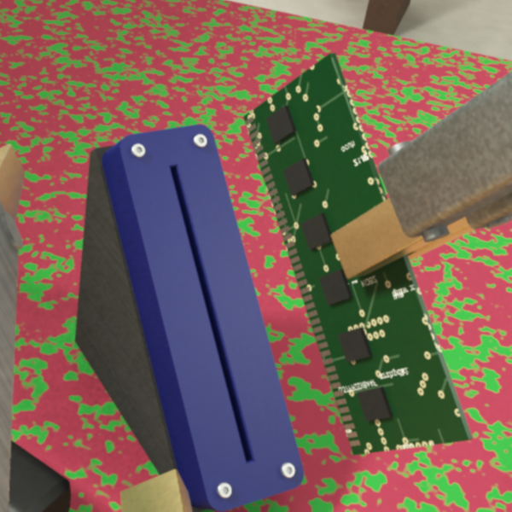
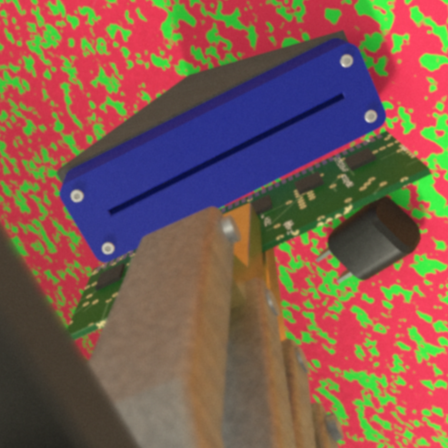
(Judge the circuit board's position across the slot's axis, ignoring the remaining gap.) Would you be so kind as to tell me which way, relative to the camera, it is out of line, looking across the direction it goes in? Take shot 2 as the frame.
Toward the camera
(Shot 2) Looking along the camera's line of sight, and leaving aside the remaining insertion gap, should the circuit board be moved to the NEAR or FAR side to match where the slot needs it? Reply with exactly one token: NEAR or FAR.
FAR
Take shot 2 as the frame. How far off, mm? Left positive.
1.9 mm
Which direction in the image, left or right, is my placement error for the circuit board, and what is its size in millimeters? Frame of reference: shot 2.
Left, 1.9 mm
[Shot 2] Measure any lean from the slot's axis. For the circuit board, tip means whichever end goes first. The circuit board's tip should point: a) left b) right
a
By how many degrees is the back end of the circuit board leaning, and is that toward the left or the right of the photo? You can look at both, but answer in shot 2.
5°, toward the left.
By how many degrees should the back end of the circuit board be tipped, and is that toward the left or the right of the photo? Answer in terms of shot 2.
5°, toward the right.
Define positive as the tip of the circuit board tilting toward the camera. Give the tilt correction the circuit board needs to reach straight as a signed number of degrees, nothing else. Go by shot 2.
4
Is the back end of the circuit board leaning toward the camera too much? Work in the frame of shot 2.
Yes
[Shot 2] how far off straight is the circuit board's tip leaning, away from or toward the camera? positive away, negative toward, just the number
+4°
